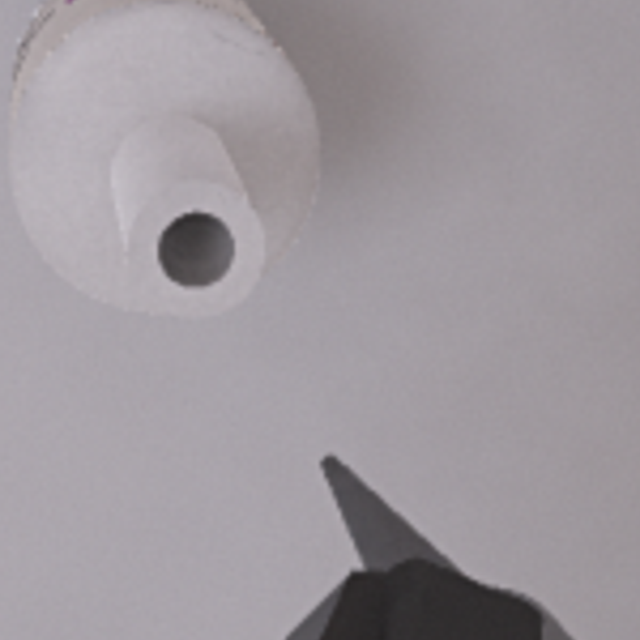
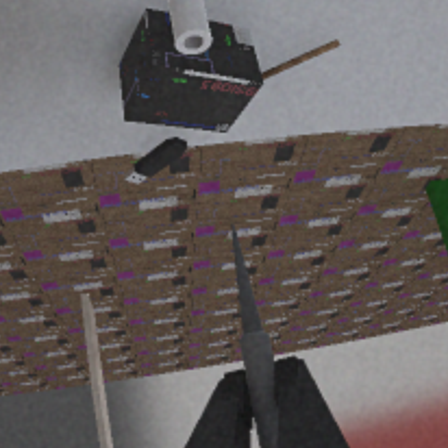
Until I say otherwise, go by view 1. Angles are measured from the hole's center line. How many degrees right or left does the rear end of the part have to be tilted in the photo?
3° left.
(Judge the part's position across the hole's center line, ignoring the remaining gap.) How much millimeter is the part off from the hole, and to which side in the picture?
2.4 mm to the right
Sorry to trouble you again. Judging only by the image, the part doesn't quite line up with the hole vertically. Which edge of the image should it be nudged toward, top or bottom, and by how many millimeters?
Bottom, 3.2 mm
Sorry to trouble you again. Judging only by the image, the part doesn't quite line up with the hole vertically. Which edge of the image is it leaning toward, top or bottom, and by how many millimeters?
Top, 3.2 mm
